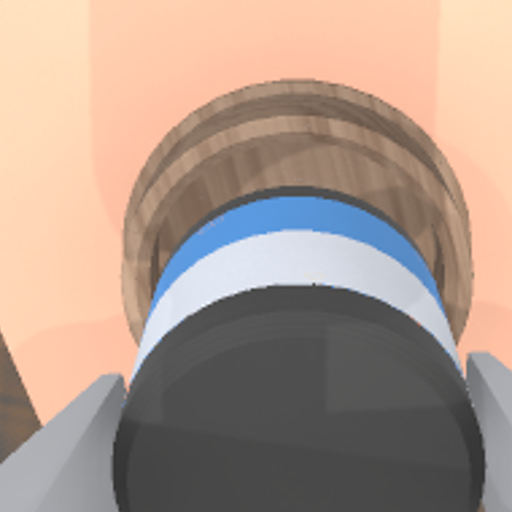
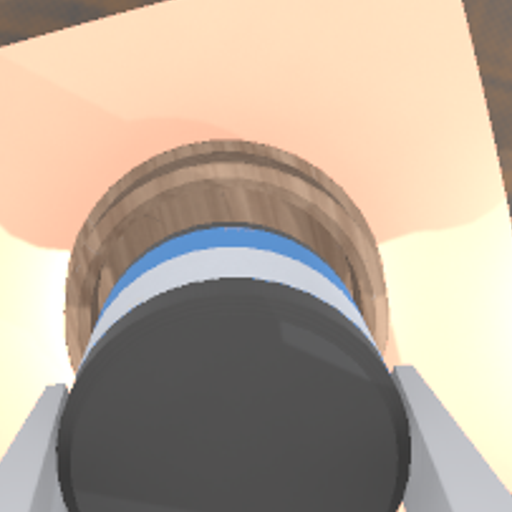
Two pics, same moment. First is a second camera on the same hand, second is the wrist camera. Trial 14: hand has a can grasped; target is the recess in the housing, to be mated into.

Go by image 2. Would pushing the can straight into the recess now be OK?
Yes. It's lined up and straight, so push it straight in.
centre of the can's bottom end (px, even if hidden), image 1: (296, 317)
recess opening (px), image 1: (297, 289)
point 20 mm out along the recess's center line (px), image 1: (297, 346)
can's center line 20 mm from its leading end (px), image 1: (297, 381)
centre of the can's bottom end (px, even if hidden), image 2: (229, 348)
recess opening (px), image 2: (226, 326)
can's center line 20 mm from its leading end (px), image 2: (231, 392)
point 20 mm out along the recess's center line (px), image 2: (228, 365)
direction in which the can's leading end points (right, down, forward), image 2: [0.03, -0.16, 0.99]
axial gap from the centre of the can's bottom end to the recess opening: 11.0 mm
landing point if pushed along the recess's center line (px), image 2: (227, 327)
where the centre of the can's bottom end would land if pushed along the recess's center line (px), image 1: (296, 287)
